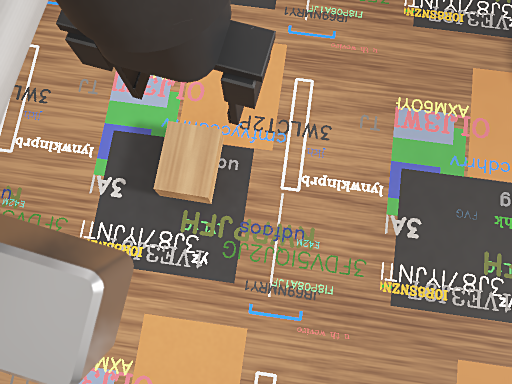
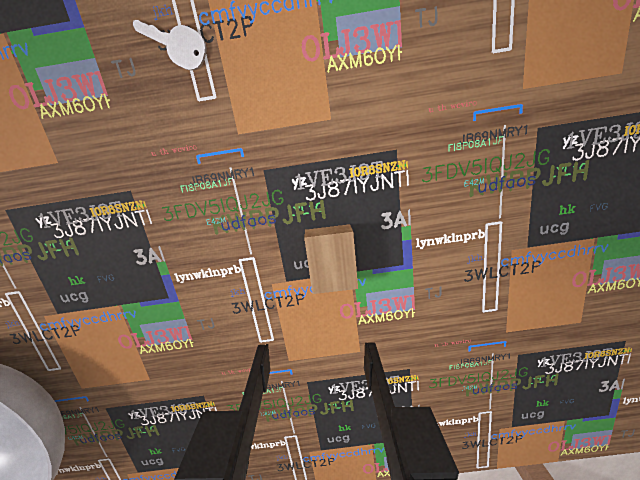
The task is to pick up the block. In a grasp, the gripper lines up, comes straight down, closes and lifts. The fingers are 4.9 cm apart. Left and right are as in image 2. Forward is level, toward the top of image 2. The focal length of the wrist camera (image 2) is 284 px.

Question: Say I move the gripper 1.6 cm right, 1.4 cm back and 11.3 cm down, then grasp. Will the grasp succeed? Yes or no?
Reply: Yes

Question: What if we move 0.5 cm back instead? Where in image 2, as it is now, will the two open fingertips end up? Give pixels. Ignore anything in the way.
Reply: (270, 364) and (363, 362)

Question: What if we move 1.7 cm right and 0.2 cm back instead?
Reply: (301, 360) and (395, 358)

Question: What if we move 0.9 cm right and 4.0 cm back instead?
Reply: (289, 416) and (376, 414)

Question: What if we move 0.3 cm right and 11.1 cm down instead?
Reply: (291, 269) and (346, 268)

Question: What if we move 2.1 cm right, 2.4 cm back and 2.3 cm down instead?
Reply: (311, 361) and (390, 360)

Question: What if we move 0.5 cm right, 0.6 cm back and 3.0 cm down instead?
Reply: (285, 330) and (363, 328)

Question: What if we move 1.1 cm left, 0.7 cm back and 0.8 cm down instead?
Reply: (252, 357) and (341, 356)

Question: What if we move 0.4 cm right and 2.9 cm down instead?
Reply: (282, 323) and (362, 321)
